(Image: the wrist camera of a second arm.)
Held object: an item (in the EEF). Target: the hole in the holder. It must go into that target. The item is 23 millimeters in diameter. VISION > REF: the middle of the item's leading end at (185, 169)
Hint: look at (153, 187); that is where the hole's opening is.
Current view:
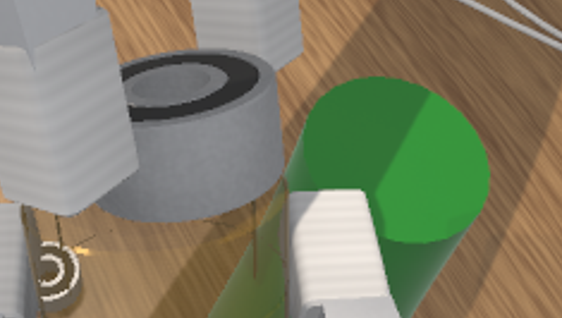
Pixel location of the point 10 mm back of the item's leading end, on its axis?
(171, 89)
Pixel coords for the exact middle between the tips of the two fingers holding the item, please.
(175, 113)
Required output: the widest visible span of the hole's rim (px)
203 px
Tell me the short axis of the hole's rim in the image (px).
83 px
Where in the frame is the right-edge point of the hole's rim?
(254, 178)
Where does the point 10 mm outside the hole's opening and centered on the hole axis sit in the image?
(144, 104)
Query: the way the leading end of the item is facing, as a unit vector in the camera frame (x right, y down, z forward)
[0.17, 0.83, 0.53]
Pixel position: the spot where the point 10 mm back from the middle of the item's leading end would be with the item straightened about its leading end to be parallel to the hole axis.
(178, 86)
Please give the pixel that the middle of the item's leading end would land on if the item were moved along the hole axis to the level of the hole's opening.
(186, 180)
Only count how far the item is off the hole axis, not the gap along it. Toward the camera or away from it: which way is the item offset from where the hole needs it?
Away
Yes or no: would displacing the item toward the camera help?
Yes
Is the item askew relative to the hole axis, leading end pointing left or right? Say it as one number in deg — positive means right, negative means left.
4.5
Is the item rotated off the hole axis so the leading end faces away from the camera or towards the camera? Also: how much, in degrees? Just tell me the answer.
away, 4.7°
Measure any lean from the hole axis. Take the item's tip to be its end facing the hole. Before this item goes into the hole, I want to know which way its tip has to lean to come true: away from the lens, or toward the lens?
Toward the lens
